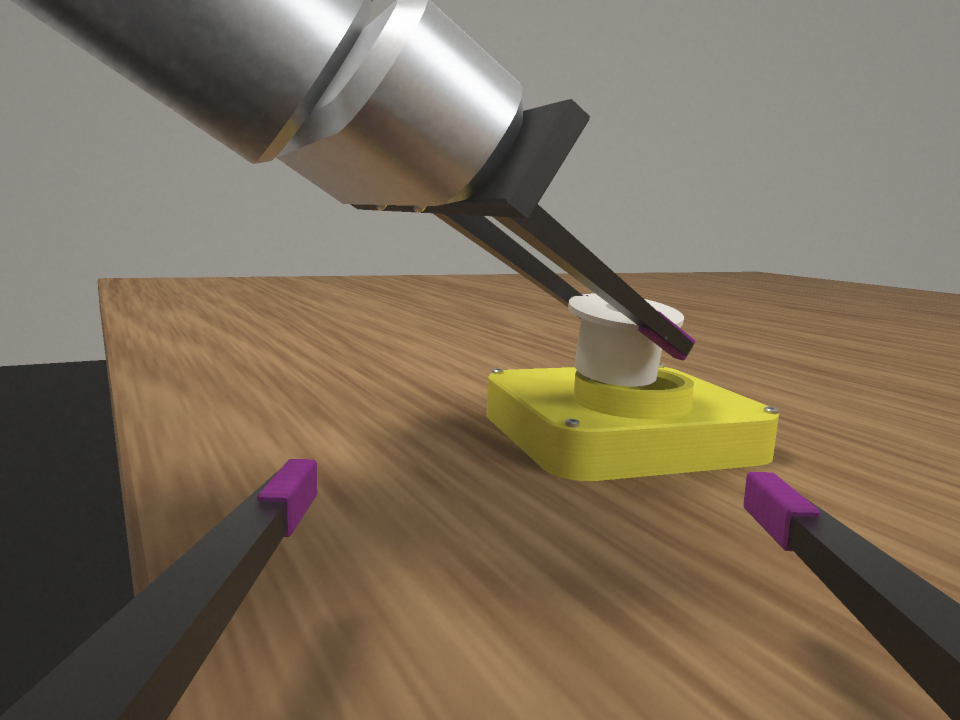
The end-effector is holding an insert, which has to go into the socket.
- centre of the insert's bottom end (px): (615,370)
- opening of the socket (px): (633,377)
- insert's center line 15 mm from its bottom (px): (622,328)
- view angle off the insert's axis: 71 deg
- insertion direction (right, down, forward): [-0.04, 0.98, 0.21]
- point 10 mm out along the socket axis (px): (636,348)
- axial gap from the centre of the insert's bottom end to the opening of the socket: 2 mm
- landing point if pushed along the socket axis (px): (614,376)
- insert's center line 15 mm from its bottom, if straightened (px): (618,326)
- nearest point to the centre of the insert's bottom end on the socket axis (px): (634,371)
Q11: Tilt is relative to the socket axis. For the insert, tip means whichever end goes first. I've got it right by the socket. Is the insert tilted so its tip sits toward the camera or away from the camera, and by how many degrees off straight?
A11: Tip away from the camera, 6°
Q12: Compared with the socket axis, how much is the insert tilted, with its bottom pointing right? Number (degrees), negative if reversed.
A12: -5
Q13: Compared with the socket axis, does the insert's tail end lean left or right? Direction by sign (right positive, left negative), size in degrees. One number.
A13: 5
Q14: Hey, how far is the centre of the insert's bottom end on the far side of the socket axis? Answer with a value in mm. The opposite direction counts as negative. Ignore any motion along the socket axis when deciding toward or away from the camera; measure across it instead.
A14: -1
